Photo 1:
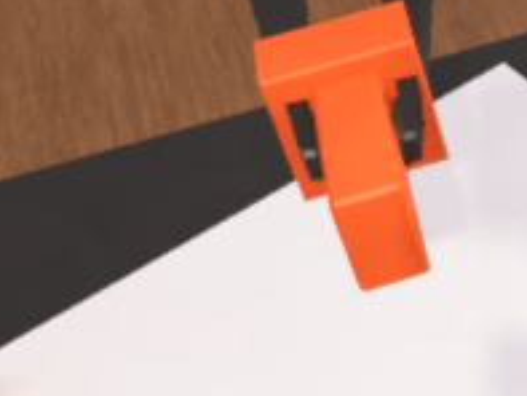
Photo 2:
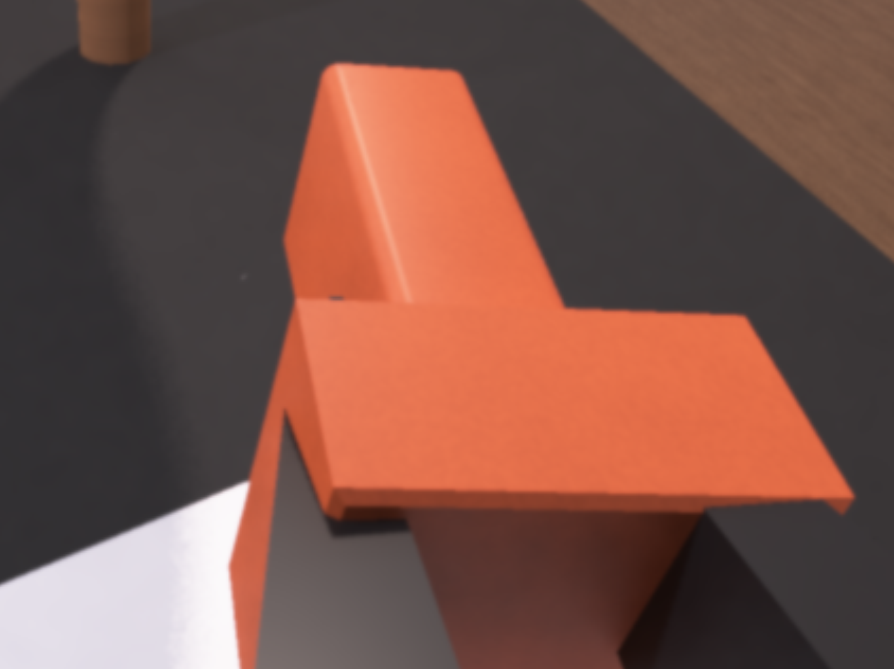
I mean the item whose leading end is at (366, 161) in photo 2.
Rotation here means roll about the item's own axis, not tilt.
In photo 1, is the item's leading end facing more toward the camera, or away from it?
toward

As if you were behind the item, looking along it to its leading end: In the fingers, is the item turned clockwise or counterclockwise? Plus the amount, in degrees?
clockwise, 6°
